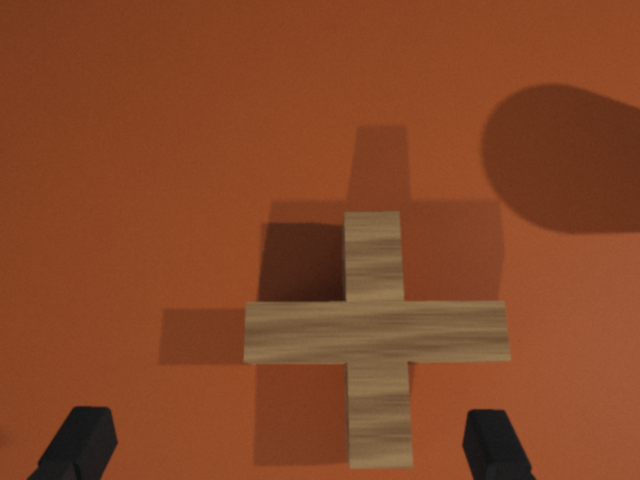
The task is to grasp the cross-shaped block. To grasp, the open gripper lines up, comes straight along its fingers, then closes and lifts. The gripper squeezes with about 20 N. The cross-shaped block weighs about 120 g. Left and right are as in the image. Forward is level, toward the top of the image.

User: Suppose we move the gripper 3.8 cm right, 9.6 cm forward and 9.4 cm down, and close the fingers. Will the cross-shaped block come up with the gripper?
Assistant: Yes

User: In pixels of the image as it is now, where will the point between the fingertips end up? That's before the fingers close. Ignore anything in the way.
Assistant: (375, 216)

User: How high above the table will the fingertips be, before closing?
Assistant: 2.9 cm
